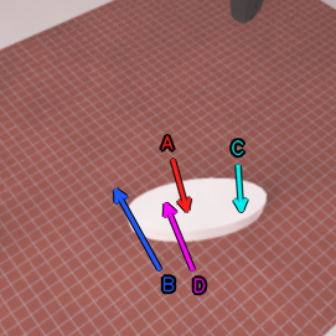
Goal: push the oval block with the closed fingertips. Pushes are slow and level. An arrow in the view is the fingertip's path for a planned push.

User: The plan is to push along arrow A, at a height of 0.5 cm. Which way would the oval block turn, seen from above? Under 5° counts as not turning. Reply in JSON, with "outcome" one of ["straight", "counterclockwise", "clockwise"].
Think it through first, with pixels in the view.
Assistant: The push goes from (172, 160) to (186, 209).
In the view, it goes mostly down.
The center of mass is at (197, 209).
The push's line passes left of the center of mass.
Pushing down, left of the center of mass, turns it counterclockwise.
Answer: {"outcome": "counterclockwise"}
